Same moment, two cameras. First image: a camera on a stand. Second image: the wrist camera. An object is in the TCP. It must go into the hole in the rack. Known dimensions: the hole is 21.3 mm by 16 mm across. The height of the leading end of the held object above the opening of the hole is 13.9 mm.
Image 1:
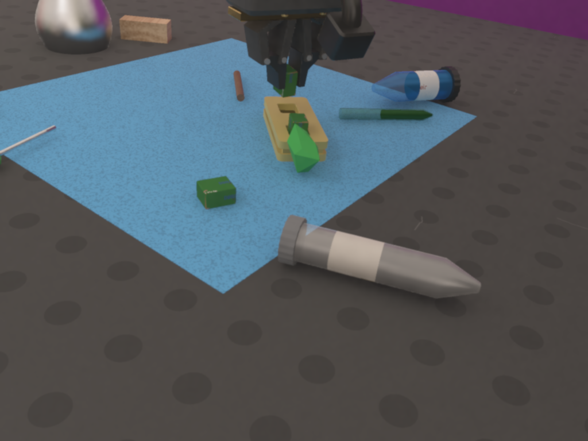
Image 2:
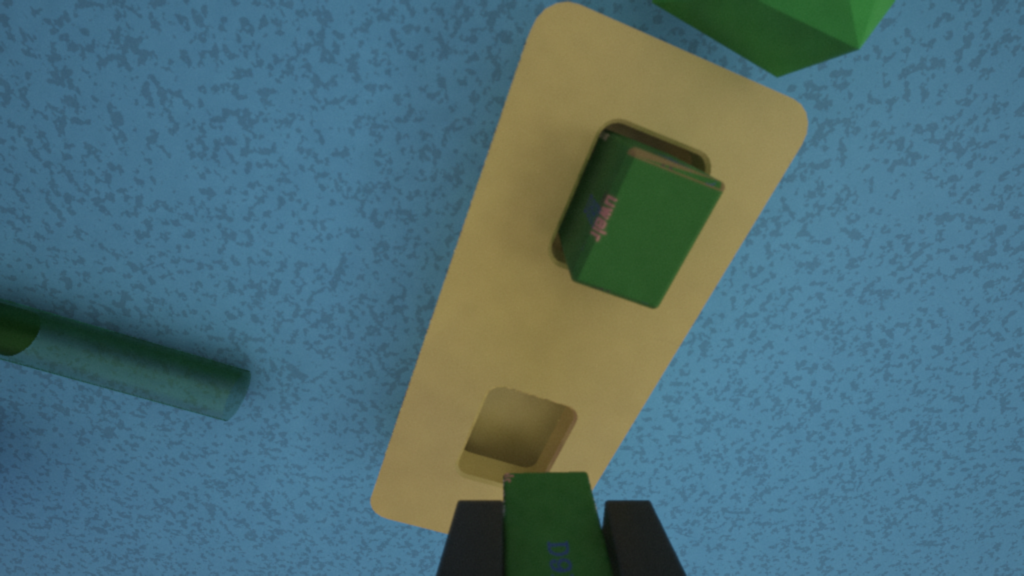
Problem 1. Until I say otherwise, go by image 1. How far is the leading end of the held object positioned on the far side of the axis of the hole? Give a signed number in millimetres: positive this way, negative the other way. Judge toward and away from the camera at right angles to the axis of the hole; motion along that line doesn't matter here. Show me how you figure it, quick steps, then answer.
Image 1: leading end at (284, 92), hole at (288, 108)
Image 2: leading end at (543, 514), hole at (514, 443)
Let g be the gap along the axis, d the offset away from image 1's camera, and s the offset to the right in image 1
s ≈ -4.7 mm
In image 1 it looks 12.5 mm out along the axis: 0.93 g + 0.37 d = 12.5
In image 2 it looks 4.5 mm across the axis (right is positive): -0.53 d - 0.85 s = 4.5
Solving: g = 13.8 mm, d = -1.0 mm
=> -1.0

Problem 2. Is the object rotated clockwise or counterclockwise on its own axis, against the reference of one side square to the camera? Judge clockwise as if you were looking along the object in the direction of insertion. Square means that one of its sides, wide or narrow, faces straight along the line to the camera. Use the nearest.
counterclockwise

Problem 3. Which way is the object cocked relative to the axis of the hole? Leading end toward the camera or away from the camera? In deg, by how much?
away, 5°

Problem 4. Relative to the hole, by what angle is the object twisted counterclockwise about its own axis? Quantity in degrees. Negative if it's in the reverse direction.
+20

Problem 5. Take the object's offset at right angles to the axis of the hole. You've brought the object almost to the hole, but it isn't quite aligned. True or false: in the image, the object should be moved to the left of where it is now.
False

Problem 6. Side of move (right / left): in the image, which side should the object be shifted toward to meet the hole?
Right
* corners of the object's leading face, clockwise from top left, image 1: (273, 89), (285, 87), (294, 95), (283, 97)
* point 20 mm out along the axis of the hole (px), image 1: (290, 85)
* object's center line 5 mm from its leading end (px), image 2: (547, 542)
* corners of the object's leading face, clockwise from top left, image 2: (508, 473), (582, 471), (577, 553), (508, 555)
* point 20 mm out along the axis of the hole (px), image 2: (515, 543)
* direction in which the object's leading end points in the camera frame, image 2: [-0.03, -0.34, 0.94]
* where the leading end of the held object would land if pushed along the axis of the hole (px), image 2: (539, 450)
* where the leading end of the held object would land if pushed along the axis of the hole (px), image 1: (282, 108)

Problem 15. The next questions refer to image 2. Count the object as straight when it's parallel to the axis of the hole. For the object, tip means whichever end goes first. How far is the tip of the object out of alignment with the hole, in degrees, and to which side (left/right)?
2 degrees, left

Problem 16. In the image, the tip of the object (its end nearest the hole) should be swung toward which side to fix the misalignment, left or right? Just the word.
right
